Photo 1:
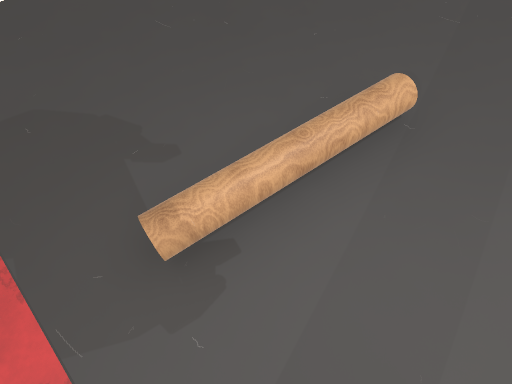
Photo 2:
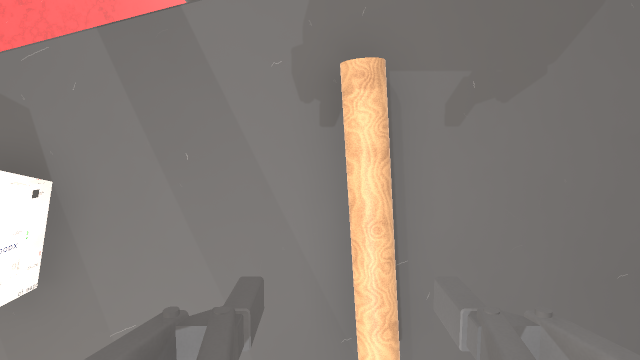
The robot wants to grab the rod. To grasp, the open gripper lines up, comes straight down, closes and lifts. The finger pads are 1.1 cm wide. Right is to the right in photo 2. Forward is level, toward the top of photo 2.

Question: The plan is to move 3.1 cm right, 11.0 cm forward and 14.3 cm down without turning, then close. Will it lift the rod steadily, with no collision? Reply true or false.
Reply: true

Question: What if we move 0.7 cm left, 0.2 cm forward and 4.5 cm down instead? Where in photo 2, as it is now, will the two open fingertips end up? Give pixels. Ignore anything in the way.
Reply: (263, 252) and (392, 252)

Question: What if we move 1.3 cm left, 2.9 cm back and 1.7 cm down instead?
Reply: (241, 343) and (390, 343)

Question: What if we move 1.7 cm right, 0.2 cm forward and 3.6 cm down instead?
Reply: (311, 260) and (446, 259)
